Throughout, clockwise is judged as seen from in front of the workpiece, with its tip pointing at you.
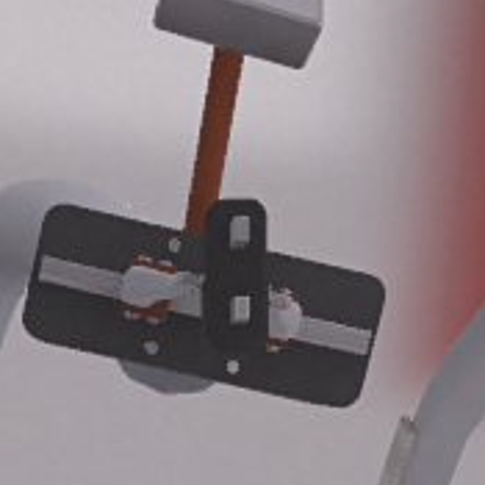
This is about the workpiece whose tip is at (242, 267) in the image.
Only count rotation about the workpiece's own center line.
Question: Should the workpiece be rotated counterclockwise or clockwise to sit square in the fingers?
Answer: Clockwise

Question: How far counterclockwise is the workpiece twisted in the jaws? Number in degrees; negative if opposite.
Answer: 14
